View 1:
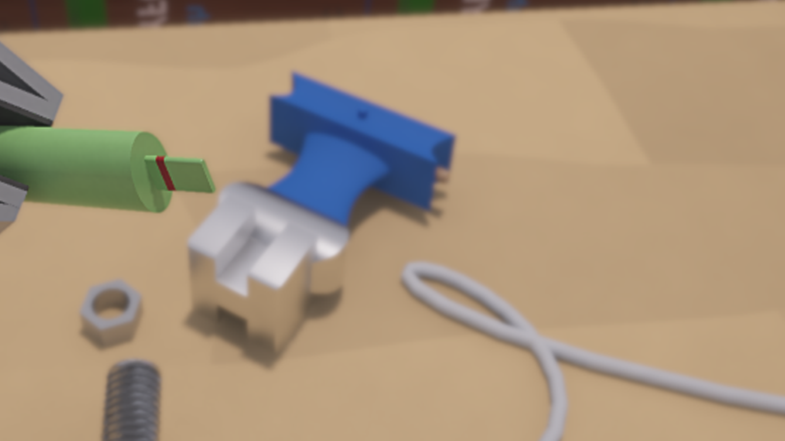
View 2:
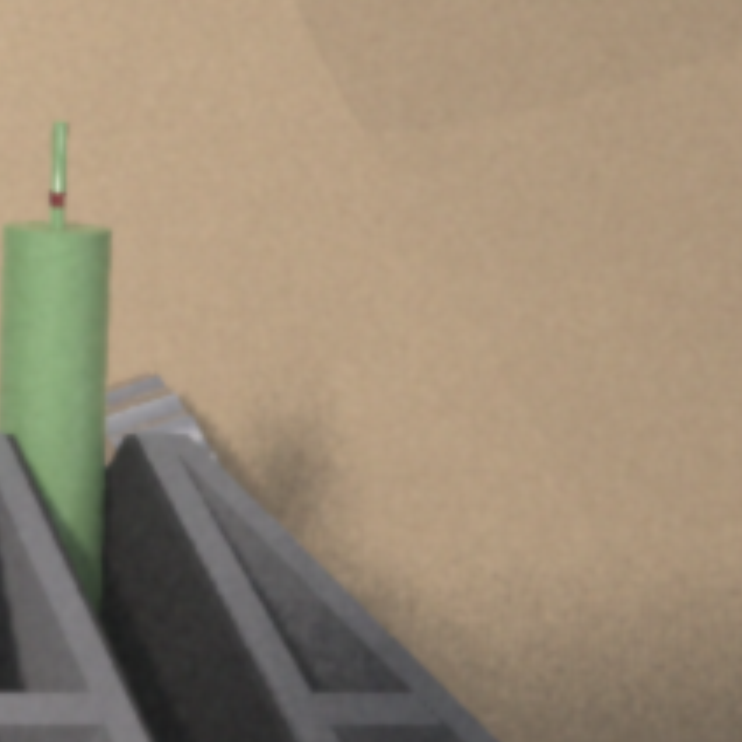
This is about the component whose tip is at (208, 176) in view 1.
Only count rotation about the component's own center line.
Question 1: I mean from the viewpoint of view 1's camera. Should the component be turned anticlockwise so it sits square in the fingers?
yes
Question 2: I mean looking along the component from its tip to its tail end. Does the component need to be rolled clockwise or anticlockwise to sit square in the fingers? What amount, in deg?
24 degrees anticlockwise
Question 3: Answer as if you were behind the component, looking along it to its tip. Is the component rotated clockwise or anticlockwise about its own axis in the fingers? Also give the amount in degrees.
24 degrees anticlockwise
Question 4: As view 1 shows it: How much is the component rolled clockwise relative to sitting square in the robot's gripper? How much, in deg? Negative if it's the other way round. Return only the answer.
+24
